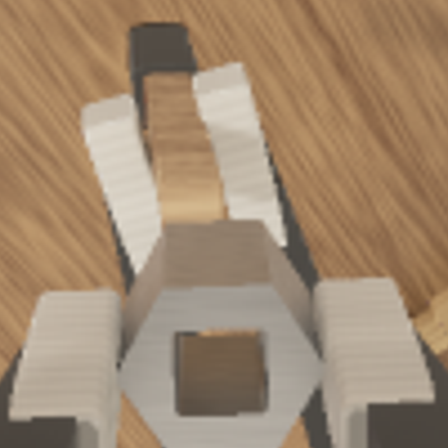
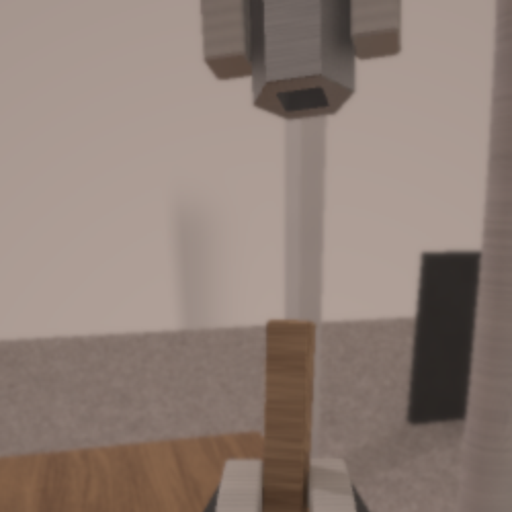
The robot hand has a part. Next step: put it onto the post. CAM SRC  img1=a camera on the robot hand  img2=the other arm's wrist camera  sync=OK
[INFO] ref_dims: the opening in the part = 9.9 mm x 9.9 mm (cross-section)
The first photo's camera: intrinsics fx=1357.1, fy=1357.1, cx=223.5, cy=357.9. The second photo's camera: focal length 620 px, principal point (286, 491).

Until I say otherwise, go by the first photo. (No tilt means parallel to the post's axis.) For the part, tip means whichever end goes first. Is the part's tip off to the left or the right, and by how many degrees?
The right, 3.7°

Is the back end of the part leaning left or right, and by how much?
Left, 3.7°

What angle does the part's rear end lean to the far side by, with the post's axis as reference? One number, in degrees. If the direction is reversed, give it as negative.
-2.5

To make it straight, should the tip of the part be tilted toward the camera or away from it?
The tip should be tilted 2.5° toward the camera.

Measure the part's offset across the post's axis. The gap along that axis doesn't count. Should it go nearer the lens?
No
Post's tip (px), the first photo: (193, 211)
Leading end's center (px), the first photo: (217, 297)
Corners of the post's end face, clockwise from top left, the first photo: (165, 187), (218, 184), (220, 234), (168, 238)
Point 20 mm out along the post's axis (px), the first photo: (203, 258)
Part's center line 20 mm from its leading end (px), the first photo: (220, 363)
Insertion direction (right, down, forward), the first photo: [-0.09, -0.42, 0.90]
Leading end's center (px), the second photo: (303, 99)
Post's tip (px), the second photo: (291, 320)
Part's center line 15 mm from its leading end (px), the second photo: (301, 21)
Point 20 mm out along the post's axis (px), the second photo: (295, 224)
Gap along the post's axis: 46 mm
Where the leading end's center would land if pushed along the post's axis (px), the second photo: (295, 321)
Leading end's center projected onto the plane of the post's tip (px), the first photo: (190, 181)

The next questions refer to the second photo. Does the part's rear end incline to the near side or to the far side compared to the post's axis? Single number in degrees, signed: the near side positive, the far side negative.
-2.7

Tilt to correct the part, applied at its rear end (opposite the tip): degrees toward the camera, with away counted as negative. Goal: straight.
2.7°
